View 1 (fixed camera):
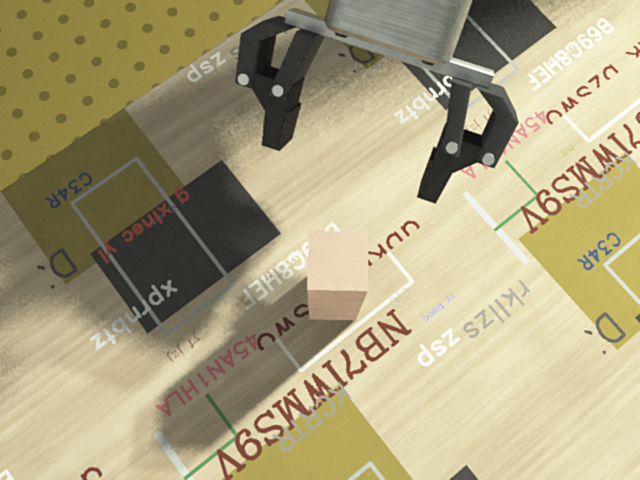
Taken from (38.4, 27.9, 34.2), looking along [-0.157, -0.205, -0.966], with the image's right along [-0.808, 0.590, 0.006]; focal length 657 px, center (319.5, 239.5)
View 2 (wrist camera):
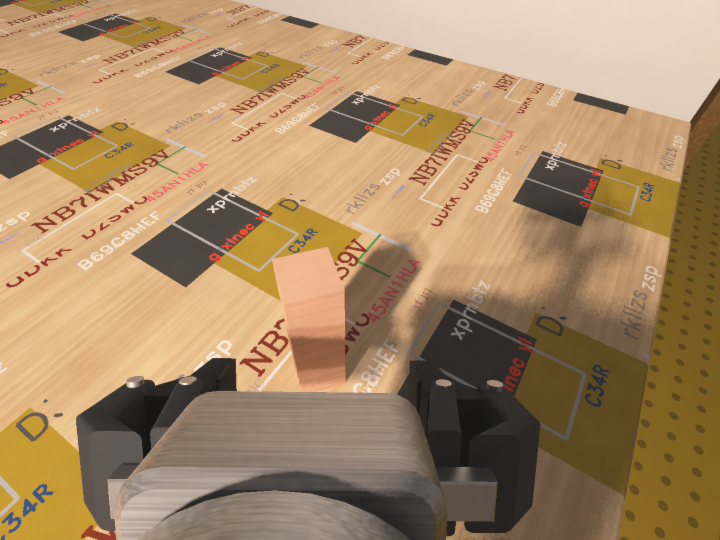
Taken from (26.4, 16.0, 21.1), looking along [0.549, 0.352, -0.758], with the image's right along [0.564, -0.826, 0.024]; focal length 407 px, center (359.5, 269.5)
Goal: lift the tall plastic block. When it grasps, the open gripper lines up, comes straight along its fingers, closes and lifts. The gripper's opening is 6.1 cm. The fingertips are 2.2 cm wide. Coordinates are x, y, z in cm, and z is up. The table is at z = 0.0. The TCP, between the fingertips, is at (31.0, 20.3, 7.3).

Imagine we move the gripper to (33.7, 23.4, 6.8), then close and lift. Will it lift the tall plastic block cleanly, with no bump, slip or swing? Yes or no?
Yes

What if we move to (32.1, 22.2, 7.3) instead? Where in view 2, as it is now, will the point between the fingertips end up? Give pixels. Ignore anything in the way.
(302, 340)

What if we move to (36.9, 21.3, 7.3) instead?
(387, 271)
